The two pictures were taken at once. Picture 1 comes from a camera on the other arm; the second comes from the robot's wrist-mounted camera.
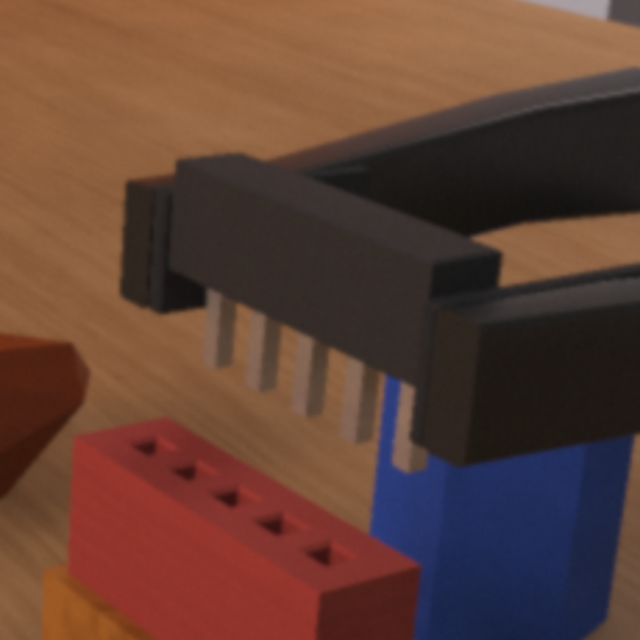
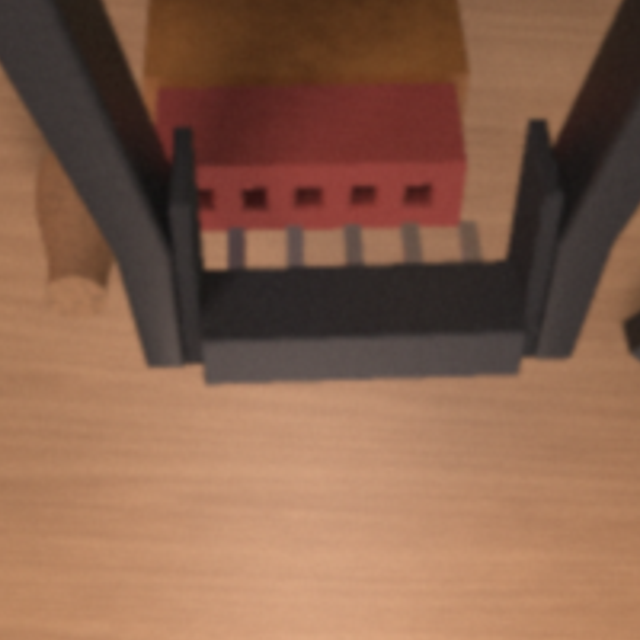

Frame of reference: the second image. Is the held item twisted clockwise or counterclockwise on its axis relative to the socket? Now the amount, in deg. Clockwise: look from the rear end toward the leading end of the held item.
0°
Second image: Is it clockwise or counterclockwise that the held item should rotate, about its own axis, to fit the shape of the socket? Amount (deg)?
0°
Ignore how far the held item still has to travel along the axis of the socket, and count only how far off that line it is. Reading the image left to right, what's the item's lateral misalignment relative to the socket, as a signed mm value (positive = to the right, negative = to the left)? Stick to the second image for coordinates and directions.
+5.8 mm
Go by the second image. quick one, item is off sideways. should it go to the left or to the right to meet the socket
to the left
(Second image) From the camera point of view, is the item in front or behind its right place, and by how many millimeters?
In front, 4.1 mm
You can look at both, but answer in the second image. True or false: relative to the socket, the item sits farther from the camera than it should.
False
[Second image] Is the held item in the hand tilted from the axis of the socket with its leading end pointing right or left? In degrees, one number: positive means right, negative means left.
-1
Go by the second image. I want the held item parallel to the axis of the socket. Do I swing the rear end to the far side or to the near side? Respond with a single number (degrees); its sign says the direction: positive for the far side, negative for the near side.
0
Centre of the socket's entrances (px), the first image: [235, 495]
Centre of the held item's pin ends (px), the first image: [306, 412]
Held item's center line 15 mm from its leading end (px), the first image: [320, 277]
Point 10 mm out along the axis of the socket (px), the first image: [241, 410]
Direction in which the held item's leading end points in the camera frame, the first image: [-0.06, 0.94, 0.33]
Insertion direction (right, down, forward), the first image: [-0.05, 0.95, 0.32]
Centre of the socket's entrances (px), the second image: [309, 198]
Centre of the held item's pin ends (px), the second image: [351, 230]
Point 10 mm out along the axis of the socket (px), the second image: [311, 247]
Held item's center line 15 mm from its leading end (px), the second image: [358, 311]
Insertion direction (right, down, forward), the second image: [-0.02, -0.76, 0.65]
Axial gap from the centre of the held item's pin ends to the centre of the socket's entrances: 11.0 mm
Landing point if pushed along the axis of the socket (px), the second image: [347, 175]
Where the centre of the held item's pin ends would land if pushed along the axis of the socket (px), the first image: [298, 507]
